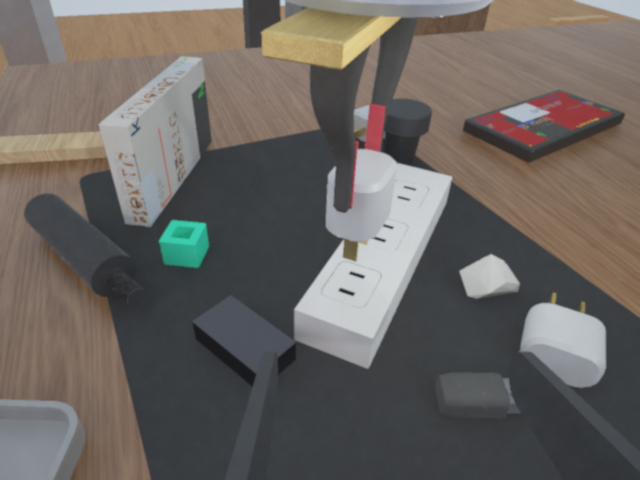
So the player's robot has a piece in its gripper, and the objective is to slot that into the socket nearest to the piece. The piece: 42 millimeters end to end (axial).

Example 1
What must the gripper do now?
It's lined up and straight, so guide it straight in.

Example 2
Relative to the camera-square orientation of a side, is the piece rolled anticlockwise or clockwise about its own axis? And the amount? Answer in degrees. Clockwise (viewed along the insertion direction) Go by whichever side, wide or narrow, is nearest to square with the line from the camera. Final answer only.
18 degrees clockwise
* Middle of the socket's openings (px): (351, 283)
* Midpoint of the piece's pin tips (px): (355, 251)
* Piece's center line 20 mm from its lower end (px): (359, 213)
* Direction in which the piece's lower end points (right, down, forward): [-0.03, 0.79, 0.61]
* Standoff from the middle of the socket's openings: 19.1 mm
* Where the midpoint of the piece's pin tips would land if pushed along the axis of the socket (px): (352, 283)
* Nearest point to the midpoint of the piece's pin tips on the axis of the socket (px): (355, 251)
